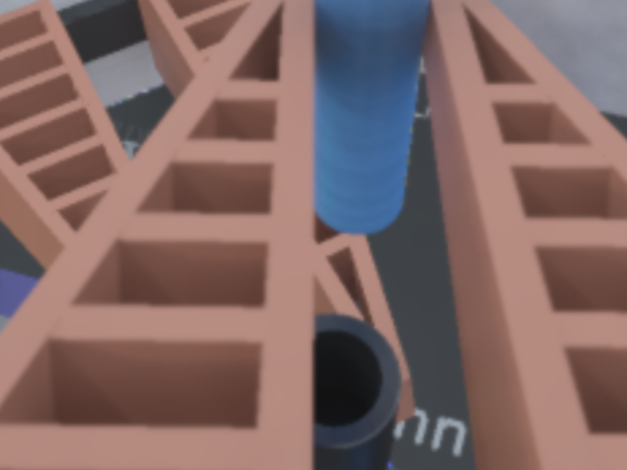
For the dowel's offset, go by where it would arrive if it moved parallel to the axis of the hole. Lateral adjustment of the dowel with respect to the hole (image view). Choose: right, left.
Left
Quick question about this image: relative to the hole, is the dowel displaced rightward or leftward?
It's displaced rightward.
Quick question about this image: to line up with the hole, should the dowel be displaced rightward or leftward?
It should be displaced leftward.
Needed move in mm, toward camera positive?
14.8 mm
